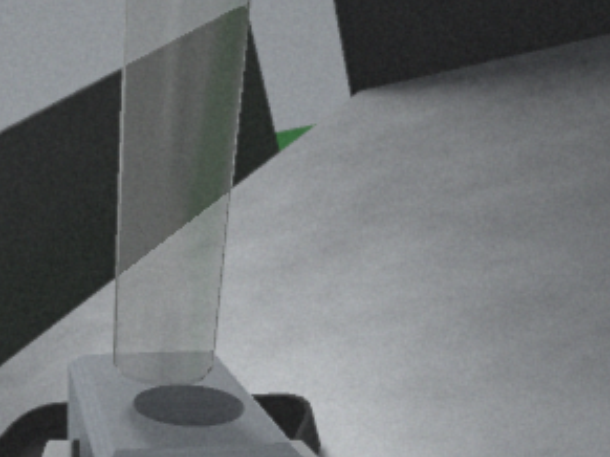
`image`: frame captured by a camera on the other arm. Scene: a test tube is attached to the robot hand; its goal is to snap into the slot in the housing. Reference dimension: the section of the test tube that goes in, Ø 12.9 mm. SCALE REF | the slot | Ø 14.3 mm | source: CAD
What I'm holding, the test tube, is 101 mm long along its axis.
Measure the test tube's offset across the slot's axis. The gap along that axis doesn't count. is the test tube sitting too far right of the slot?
no
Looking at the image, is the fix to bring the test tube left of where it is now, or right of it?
The fix is to bring it right.
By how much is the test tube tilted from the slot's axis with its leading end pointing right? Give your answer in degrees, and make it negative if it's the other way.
-1
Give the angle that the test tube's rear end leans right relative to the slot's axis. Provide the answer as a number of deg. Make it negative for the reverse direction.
1
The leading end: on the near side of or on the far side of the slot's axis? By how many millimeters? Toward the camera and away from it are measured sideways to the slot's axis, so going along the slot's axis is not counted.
Far side, 1 mm
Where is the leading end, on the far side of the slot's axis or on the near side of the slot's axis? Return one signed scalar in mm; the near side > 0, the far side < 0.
-1
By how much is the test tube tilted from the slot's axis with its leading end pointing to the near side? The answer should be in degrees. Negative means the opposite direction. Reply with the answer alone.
-2
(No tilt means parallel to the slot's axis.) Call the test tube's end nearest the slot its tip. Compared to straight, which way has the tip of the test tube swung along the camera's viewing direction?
Away from the camera
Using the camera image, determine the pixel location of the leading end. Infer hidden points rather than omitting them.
[162, 368]
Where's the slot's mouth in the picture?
[188, 404]
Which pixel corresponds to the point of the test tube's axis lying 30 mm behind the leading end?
[179, 112]
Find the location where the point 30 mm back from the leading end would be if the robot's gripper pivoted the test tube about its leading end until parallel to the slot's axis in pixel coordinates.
[175, 111]
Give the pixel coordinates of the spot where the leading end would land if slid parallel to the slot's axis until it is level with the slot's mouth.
[161, 399]
